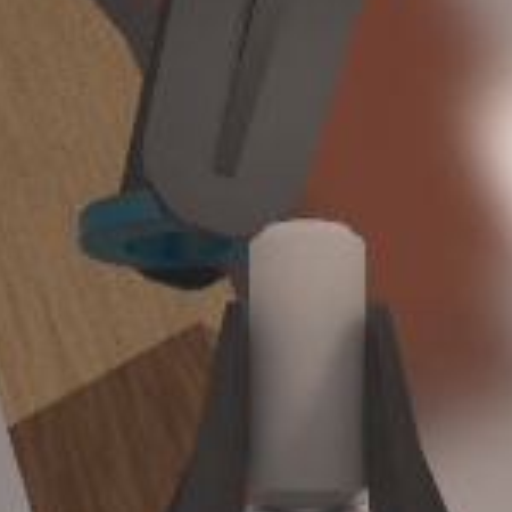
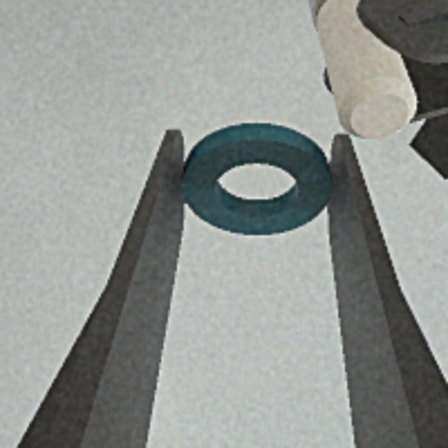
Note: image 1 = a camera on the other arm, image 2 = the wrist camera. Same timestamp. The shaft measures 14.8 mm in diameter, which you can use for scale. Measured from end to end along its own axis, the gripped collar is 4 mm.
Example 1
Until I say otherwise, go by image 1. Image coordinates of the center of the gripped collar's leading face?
[178, 246]
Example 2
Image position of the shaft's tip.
[307, 229]
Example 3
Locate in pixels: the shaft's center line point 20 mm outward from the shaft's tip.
[307, 79]
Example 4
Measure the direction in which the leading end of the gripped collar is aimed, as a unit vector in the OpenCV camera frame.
[0.07, 0.98, -0.16]
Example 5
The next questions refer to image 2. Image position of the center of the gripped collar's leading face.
[257, 174]
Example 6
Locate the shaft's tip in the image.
[379, 116]
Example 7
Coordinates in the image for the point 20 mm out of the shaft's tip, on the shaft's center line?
[404, 197]
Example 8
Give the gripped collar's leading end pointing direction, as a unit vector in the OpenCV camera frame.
[0.00, -0.76, 0.65]
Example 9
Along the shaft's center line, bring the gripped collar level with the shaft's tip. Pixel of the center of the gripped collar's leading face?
[256, 169]
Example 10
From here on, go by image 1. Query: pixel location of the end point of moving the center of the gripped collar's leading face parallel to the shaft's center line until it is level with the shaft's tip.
[178, 255]
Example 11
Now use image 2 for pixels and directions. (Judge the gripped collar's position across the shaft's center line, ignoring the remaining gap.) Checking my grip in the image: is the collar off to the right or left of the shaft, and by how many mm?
Left, 24.7 mm
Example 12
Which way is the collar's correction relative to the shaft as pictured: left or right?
Right
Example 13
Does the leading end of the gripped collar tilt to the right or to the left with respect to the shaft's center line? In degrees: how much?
4.9° right
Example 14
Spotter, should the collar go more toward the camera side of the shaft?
Yes
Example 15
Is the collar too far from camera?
Yes
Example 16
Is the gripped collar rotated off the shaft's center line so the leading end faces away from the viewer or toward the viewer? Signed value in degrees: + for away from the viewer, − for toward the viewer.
-2.0
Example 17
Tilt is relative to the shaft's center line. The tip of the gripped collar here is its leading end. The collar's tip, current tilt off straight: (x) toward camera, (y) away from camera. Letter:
x
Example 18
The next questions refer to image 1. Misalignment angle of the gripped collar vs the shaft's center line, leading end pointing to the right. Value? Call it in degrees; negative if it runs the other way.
4.0
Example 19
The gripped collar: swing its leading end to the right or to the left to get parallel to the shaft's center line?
left
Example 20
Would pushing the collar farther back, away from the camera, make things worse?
Yes
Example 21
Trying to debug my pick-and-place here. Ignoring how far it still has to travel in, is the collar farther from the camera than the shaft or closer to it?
Farther
